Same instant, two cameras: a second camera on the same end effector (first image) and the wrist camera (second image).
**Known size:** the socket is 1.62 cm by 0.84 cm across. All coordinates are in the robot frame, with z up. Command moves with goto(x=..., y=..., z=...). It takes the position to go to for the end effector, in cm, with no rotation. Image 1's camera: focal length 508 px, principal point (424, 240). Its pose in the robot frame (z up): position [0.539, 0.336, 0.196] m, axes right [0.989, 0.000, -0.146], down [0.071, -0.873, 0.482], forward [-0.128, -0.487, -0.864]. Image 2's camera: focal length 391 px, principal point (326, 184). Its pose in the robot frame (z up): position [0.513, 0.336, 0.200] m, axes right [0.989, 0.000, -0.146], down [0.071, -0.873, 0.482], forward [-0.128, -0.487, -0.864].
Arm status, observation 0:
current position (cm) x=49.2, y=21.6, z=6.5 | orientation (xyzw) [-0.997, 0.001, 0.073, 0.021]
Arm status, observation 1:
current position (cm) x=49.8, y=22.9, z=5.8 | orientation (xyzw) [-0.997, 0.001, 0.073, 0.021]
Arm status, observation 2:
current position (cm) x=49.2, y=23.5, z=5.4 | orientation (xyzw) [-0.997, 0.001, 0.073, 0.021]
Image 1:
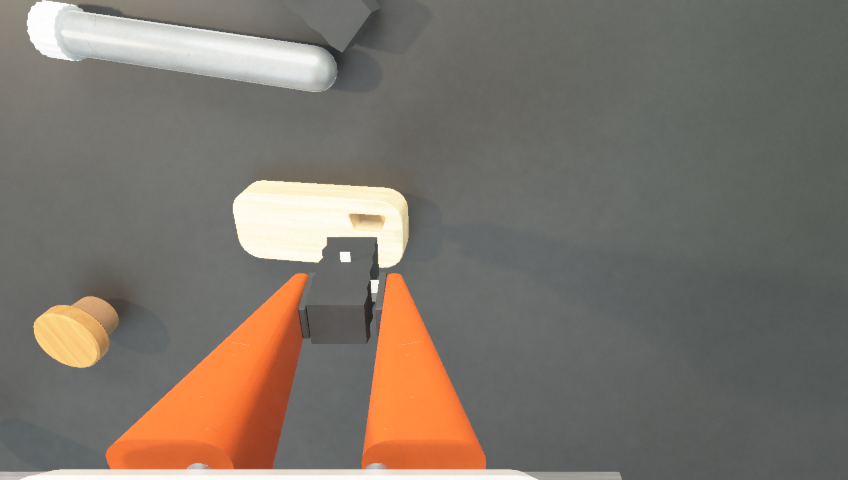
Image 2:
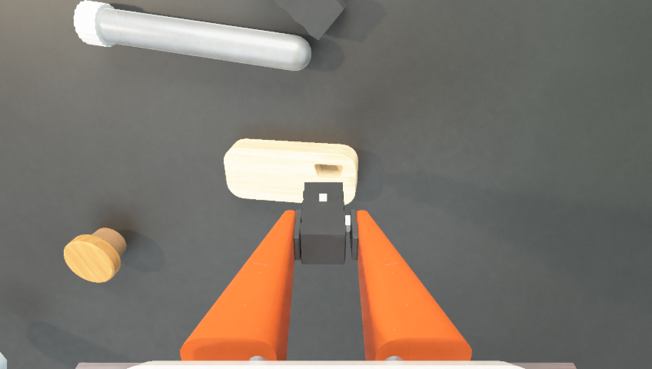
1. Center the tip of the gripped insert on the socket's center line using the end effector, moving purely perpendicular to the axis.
goto(x=49.2, y=23.5, z=5.4)
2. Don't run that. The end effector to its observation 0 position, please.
goto(x=49.2, y=21.6, z=6.5)
